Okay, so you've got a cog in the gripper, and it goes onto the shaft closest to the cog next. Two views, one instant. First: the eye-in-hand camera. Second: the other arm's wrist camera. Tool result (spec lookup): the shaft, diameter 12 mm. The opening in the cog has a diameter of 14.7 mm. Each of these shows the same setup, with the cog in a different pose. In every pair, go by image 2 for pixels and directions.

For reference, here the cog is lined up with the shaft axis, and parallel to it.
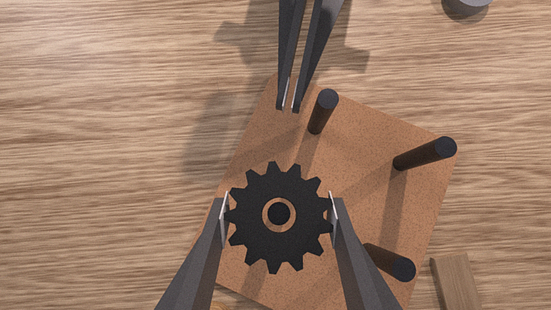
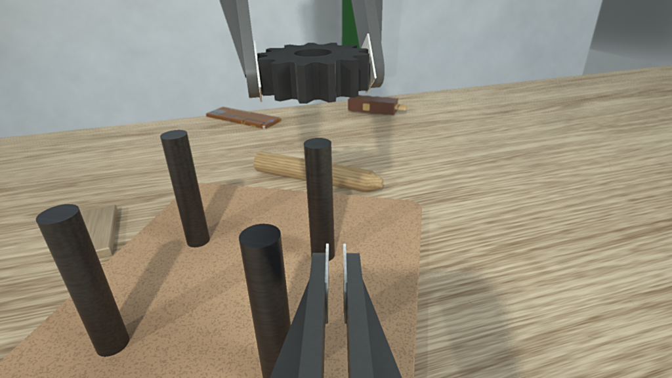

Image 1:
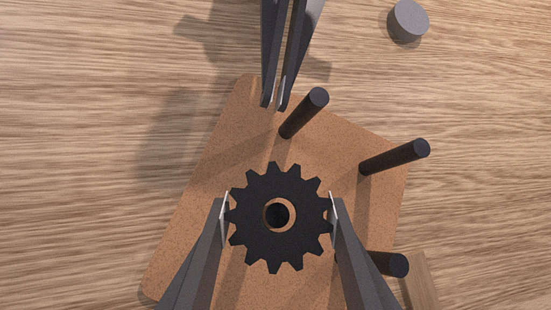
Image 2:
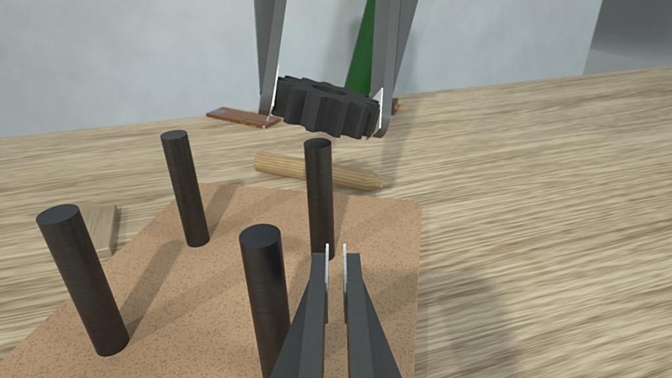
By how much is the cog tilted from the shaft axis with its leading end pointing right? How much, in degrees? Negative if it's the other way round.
-16

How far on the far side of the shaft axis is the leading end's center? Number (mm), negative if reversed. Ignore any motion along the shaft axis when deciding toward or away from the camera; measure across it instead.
0.6

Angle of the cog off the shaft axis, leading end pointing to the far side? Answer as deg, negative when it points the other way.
-7
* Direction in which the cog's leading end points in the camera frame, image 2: [-0.24, 0.90, 0.36]
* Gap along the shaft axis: 9.5 mm

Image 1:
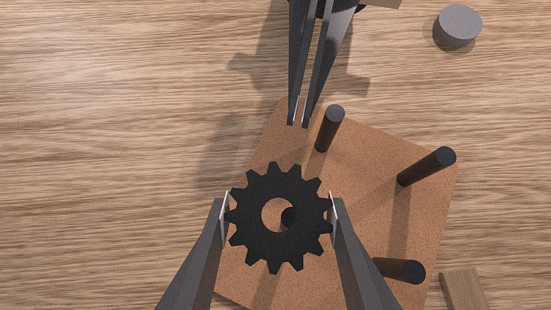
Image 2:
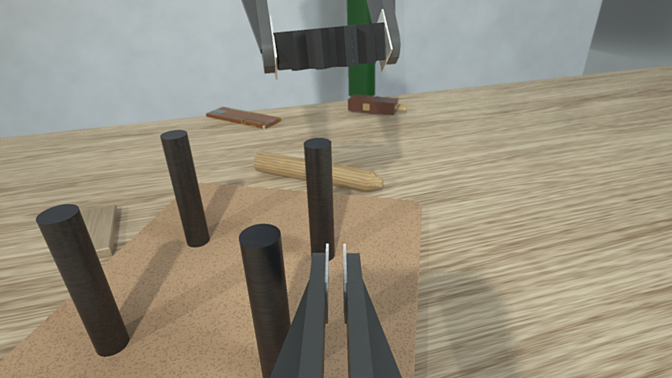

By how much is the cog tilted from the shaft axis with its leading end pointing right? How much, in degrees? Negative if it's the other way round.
3

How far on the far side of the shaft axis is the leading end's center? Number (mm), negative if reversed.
3.2

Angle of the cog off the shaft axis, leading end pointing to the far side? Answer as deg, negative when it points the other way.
-8
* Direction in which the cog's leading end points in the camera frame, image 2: [0.09, 0.93, 0.37]
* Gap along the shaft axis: 32.6 mm

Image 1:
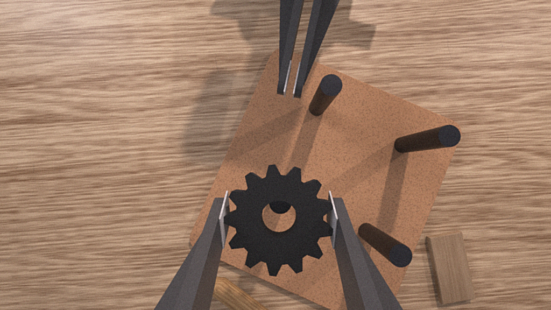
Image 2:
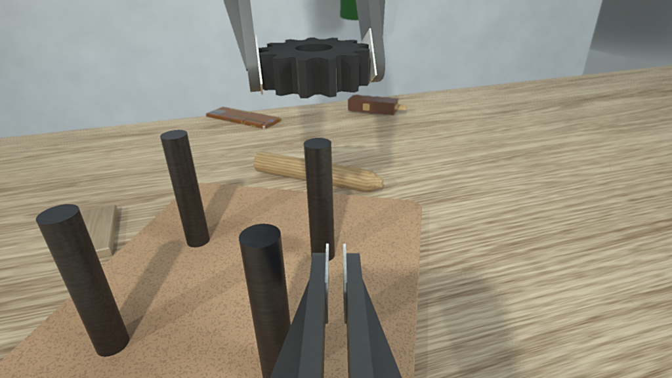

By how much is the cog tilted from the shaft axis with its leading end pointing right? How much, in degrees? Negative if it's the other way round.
0

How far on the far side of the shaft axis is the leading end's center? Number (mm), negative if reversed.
2.5

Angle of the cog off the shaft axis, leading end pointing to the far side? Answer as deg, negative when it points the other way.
1
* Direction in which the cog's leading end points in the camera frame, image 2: [0.02, 0.86, 0.50]
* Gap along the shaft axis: 25.6 mm

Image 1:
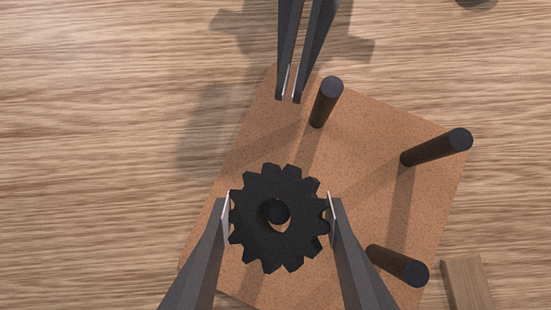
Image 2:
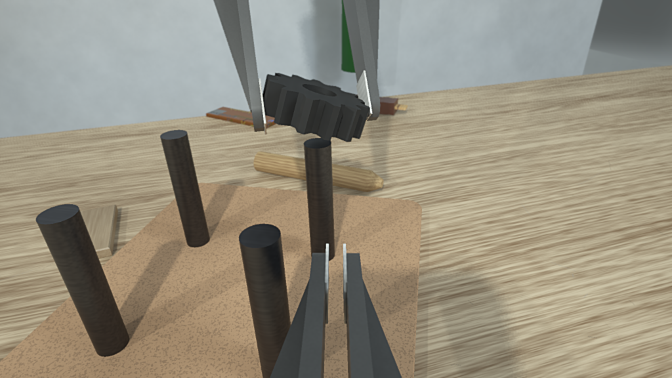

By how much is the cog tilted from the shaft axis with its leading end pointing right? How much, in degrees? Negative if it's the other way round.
-18

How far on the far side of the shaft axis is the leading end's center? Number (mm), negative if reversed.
0.7

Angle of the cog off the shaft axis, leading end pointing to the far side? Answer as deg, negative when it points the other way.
-4
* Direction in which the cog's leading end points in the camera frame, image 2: [-0.28, 0.88, 0.39]
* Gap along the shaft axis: 9.8 mm

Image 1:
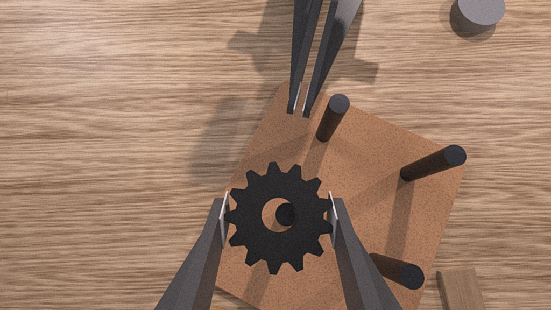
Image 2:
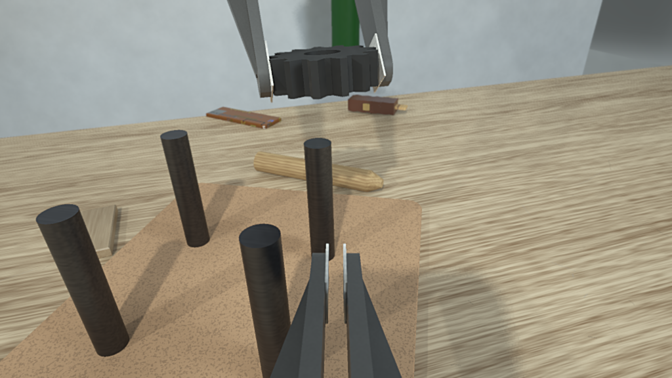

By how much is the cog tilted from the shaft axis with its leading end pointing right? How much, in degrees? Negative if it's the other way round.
2

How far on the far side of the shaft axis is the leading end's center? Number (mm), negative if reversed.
1.9

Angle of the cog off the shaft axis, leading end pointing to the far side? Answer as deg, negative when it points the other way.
-4
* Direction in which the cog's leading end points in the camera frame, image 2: [0.07, 0.90, 0.43]
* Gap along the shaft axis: 23.6 mm
